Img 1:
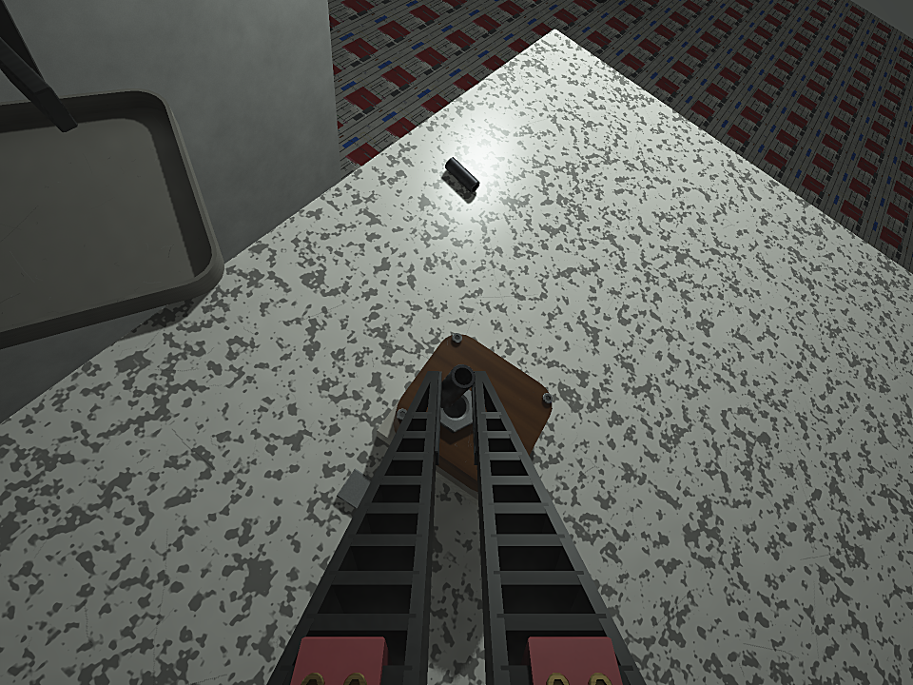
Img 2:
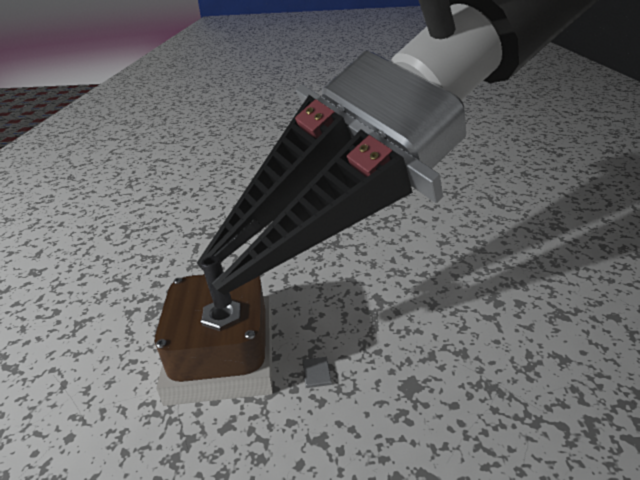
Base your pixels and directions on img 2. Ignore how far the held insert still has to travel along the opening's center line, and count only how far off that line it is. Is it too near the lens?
Yes

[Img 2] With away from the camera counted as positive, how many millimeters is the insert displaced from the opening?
-7.4 mm

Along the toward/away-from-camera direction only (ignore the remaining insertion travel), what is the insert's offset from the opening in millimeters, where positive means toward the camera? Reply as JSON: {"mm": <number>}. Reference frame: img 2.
{"mm": 7.4}

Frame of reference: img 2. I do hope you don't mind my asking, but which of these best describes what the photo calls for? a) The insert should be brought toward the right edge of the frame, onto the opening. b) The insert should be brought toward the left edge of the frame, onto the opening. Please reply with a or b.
b

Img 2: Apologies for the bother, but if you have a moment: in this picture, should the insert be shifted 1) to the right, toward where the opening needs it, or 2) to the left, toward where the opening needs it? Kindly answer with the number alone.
2

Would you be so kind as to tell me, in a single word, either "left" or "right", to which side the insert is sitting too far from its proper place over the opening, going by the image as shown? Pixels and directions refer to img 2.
right

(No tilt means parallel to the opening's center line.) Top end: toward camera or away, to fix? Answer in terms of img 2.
toward

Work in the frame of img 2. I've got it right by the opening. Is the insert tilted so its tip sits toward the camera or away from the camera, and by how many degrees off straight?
Tip toward the camera, 5°

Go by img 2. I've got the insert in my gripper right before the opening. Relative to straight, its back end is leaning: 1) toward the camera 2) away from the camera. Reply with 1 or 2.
2

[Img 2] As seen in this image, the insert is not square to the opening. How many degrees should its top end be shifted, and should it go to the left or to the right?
4 degrees, to the right

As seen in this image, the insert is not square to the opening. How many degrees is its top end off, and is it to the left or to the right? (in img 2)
4 degrees, to the left
